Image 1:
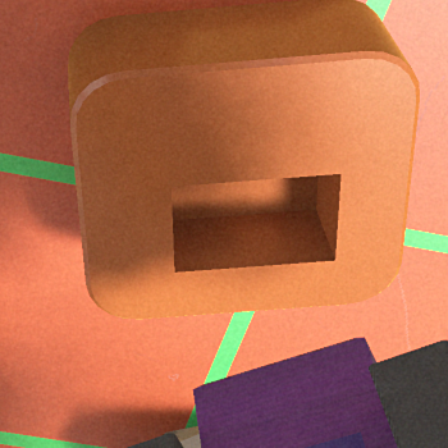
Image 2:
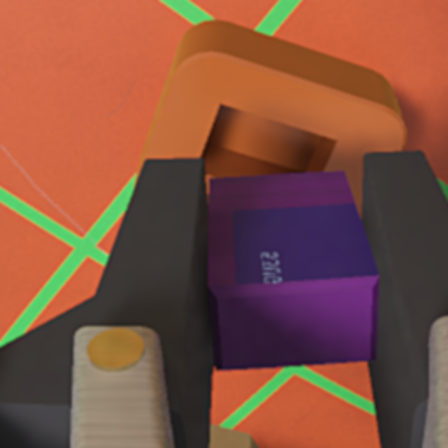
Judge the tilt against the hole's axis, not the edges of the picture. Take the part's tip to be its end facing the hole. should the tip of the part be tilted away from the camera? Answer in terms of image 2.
no
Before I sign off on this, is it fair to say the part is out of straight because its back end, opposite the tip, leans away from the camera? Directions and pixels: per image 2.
No
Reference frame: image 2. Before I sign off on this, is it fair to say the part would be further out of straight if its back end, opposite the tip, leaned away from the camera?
No
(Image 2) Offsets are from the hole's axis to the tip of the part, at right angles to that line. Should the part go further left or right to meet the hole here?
left
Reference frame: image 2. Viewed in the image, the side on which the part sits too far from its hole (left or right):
Right
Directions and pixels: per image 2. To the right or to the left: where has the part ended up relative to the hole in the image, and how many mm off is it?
To the right, 1 mm
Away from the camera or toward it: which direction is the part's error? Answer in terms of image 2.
Toward the camera.
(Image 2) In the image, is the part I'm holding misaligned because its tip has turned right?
No
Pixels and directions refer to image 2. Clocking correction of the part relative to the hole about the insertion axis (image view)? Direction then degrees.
CW 21 deg
